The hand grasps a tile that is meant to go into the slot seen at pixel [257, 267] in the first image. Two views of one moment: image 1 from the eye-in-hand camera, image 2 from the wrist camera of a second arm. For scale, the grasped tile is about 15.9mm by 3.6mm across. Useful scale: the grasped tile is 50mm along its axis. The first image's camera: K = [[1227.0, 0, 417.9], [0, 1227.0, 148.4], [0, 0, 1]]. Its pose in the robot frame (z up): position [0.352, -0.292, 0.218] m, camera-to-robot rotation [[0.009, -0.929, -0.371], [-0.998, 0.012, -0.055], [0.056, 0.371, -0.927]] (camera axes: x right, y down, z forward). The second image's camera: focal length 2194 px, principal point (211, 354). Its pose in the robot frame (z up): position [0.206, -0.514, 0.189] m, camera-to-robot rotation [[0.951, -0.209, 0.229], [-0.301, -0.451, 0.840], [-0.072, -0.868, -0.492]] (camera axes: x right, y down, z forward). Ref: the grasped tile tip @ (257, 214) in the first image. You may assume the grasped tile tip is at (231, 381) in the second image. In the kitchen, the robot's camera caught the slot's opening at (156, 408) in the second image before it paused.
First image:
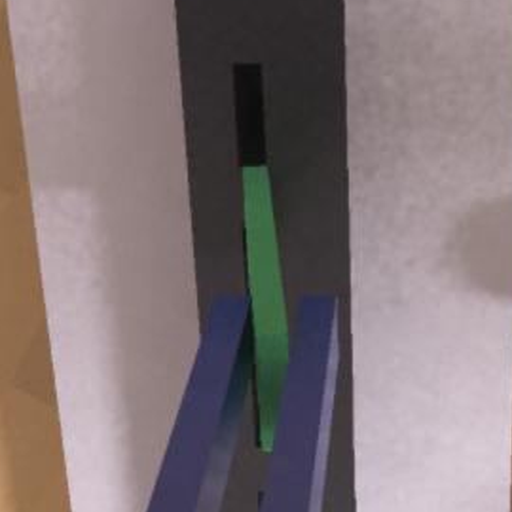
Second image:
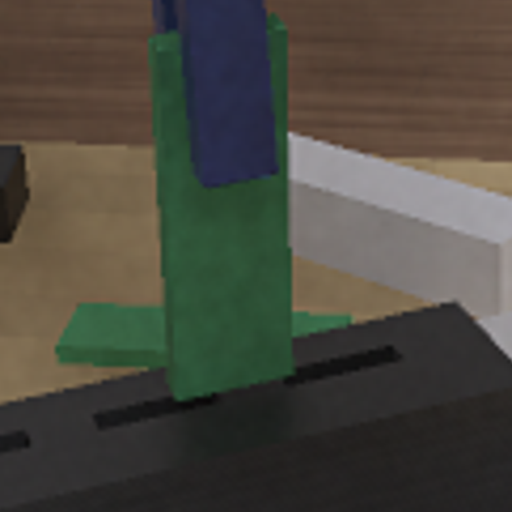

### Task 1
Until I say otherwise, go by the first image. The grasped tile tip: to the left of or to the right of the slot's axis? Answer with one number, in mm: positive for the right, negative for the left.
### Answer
-1.3
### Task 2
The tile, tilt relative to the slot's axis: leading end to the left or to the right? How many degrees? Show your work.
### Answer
Leading end at (257, 214)
50 mm back along its center line: (274, 393)
If it were straight, that would be at (228, 396)
The difference has a component of 44.9 px to the right
At about 8.71 px/mm, that's 44.9 / 8.71 = 5.2 mm
Its back end leans asin(5.2 / 50) = 6° that way, so its leading end points to the left
Answer: 6° left
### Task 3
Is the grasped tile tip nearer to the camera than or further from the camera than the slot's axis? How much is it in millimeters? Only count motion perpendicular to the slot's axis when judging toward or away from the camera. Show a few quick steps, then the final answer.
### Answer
The first image: leading end at (257, 214), slot at (257, 267)
The second image: leading end at (231, 381), slot at (156, 408)
Let g be the gap along the axis, d the offset away from the first image's camera, and s the offset to the right in the first image
s ≈ -1.3 mm
In the first image it looks -8.1 mm out along the axis: 0.46 g + 0.89 d + 0.01 s = -8.1
In the second image it looks 2.5 mm out along the axis: 0.86 g - 0.03 d - 0.51 s = 2.5
Solving: g = 1.8 mm, d = -10.0 mm
Answer: 10.0 mm nearer
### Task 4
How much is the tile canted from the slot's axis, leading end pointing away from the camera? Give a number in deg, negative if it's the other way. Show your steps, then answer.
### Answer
If it were straight, the tile would be seen about 25° from end-on
It's seen about 25° from end-on
Its back end leans 25 - 25 = 0°
Answer: 0
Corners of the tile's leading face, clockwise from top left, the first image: (242, 166), (266, 165), (271, 259), (247, 261)
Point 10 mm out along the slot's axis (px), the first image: (253, 298)
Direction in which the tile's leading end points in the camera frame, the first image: [-0.16, -0.37, 0.92]
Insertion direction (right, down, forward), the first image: [-0.06, -0.37, 0.93]
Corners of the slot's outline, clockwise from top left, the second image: (90, 414), (212, 386), (222, 402), (99, 430)
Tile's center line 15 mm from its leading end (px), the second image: (227, 284)
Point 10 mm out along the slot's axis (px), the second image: (150, 340)
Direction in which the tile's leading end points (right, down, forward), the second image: [0.04, 0.82, 0.58]
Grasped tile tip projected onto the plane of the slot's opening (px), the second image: (231, 392)
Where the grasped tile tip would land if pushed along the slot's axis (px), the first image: (257, 209)
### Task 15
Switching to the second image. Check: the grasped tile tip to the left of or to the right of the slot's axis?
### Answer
Right
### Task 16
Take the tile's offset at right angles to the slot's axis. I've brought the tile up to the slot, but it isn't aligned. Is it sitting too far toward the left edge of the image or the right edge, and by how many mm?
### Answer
The right edge, 9.9 mm
